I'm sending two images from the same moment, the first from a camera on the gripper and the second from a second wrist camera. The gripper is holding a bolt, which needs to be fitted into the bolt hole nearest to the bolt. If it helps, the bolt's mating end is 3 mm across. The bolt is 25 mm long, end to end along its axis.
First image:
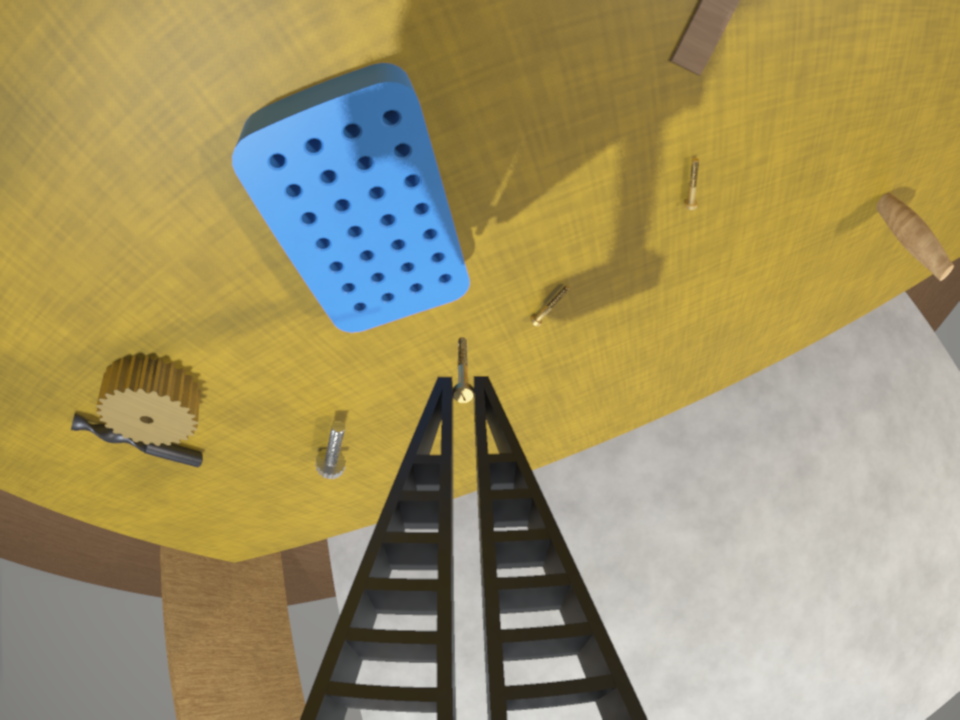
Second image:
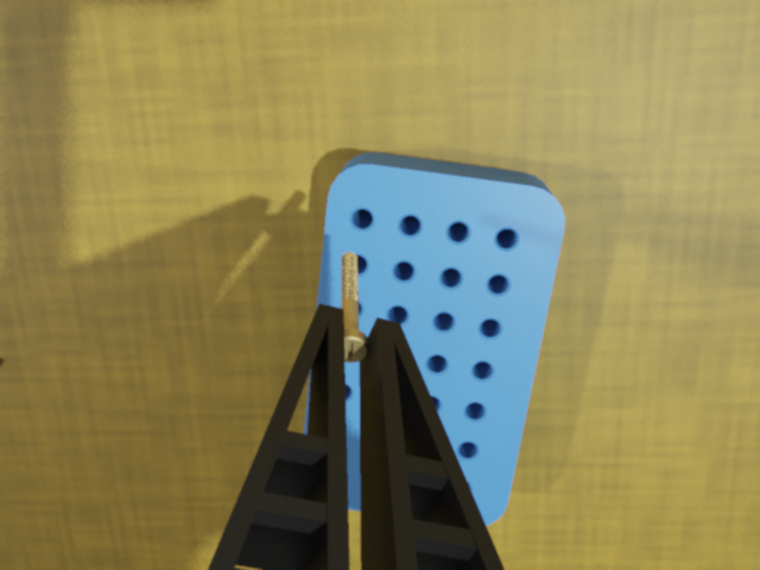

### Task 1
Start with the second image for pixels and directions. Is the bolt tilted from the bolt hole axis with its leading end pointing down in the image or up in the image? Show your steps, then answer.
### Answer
Leading end at (349, 257)
20 mm back along its center line: (350, 329)
If it were straight, that would be at (335, 292)
The difference has a component of 39.8 px down in the image
At about 5.81 px/mm, that's 39.8 / 5.81 = 6.9 mm
Its tail end leans asin(6.9 / 20) = 20° that way, so its leading end points up in the image
So: up
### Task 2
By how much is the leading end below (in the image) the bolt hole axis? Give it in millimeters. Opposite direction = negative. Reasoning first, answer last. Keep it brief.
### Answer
Leading end at (349, 257), bolt hole at (362, 219)
Gap along the axis ≈ 27.9 mm
Pushed straight in, it lands at (363, 222)
Its miss has a component of 3.1 px down in the image
Scale that way ≈ 4.45 px/mm
Offset = 3.1 / 4.45 = 0.7 mm
So: 0.7
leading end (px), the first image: (462, 340)
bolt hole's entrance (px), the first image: (445, 279)
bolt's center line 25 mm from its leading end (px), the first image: (463, 395)
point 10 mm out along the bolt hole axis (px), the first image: (451, 299)
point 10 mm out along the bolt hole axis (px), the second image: (357, 230)
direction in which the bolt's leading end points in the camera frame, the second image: [-0.04, -0.62, 0.79]
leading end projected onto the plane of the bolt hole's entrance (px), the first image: (444, 278)
